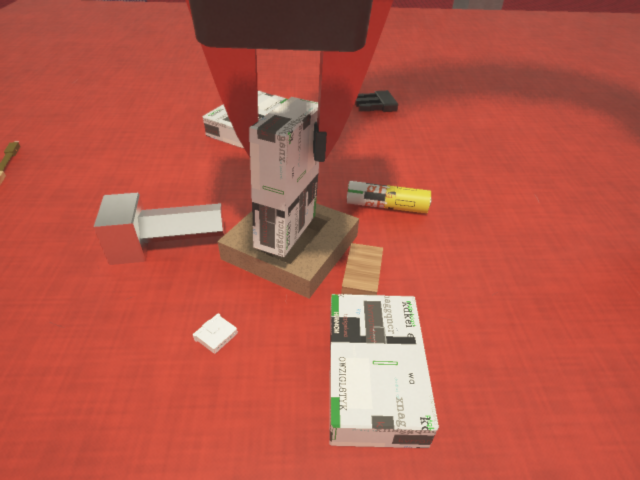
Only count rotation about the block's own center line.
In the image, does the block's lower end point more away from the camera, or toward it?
away
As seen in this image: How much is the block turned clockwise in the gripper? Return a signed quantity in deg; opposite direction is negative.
+26
